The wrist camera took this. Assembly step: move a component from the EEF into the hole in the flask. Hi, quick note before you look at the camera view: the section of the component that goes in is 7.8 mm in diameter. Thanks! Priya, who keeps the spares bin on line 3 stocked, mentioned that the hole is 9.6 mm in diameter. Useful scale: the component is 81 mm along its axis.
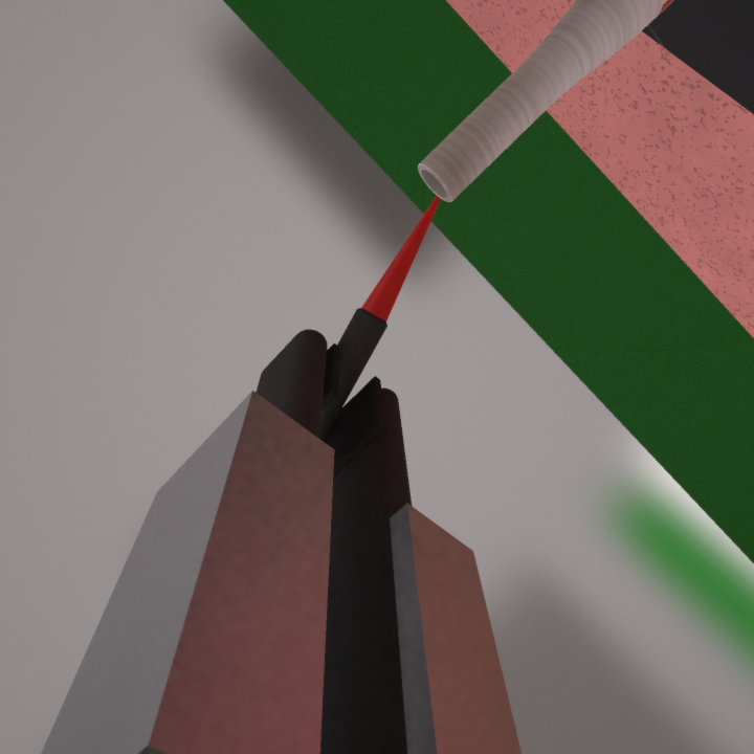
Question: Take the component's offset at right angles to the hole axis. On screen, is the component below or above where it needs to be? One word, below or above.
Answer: below

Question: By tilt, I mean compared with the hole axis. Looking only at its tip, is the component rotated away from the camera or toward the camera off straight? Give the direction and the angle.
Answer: Toward the camera, 4°

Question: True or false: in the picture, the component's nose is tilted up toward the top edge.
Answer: True
